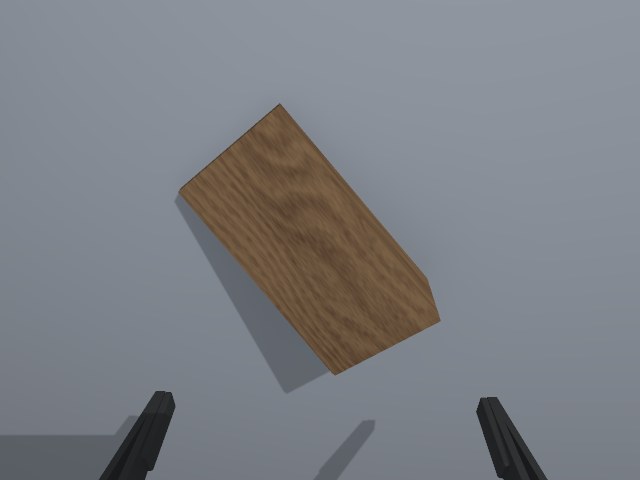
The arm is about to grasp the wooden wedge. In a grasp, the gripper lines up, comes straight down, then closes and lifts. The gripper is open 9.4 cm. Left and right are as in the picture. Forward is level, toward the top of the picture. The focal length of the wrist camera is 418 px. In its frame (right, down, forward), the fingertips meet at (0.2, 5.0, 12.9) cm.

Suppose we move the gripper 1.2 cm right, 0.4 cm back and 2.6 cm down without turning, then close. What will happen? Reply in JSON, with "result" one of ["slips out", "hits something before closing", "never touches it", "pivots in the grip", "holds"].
{"result": "slips out"}

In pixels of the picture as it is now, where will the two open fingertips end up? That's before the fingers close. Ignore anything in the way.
(232, 346) and (488, 350)

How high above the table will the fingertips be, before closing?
0.8 cm

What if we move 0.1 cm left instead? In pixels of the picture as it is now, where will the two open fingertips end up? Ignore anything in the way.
(170, 397) and (472, 402)
